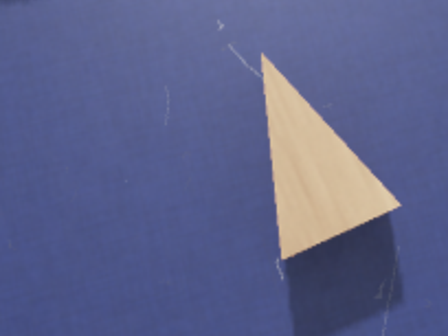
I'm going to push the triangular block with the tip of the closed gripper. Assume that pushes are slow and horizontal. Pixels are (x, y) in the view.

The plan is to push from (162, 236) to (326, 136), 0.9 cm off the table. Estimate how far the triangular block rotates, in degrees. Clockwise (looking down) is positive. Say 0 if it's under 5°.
40

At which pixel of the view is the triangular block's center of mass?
(313, 175)
